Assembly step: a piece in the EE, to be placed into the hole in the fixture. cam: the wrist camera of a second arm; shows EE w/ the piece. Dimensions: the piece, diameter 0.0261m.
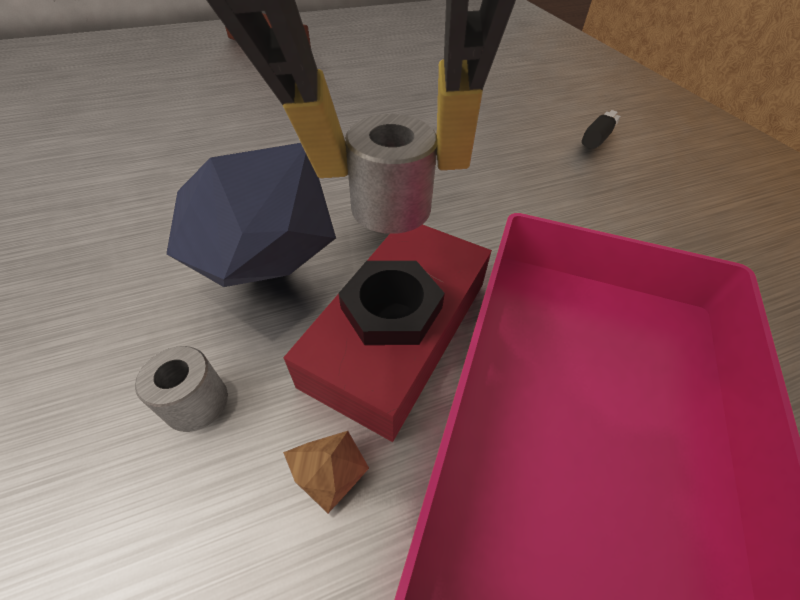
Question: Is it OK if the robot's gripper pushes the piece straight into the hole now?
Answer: Yes. It's lined up and straight, so guide it straight in.
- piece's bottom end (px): (391, 207)
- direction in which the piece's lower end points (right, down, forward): [-0.03, 0.62, 0.78]
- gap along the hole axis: 43.8 mm
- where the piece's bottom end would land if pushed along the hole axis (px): (391, 293)
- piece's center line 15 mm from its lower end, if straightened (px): (391, 166)
